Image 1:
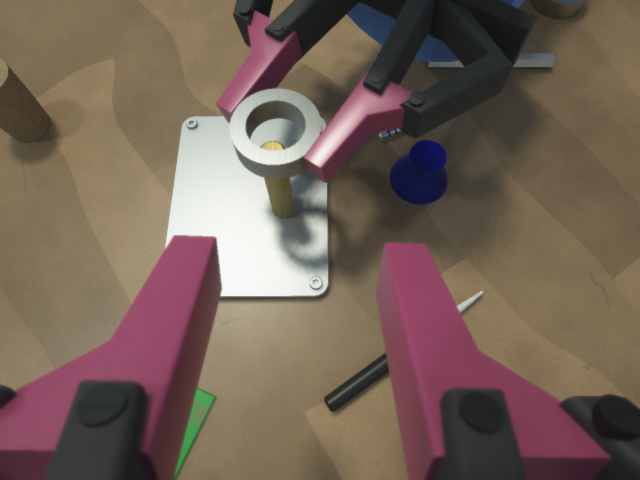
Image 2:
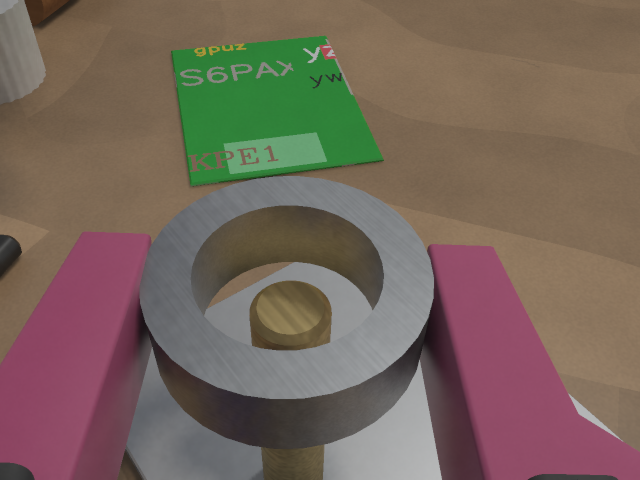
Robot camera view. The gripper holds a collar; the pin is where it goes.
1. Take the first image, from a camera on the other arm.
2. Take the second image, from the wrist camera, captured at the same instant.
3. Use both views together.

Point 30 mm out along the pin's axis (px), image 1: (259, 92)
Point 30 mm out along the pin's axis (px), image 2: (286, 91)
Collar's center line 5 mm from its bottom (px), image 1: (276, 133)
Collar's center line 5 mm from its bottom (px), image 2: (288, 298)
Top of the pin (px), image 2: (290, 306)
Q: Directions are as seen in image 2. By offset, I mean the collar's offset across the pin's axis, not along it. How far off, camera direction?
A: 3.8 mm too close to the camera.
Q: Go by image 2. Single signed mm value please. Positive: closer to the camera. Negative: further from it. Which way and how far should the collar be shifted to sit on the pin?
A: -3.8
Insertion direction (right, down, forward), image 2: [-0.02, 0.70, 0.72]
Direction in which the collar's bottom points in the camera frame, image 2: [-0.02, 0.70, 0.72]
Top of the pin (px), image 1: (271, 151)
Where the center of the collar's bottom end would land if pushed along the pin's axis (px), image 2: (289, 333)
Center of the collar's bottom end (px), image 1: (278, 141)
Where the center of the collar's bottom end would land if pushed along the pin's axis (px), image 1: (278, 143)
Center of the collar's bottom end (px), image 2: (289, 326)
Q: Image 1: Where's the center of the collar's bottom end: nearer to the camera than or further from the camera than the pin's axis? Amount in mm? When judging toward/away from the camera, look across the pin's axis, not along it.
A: 2.6 mm further
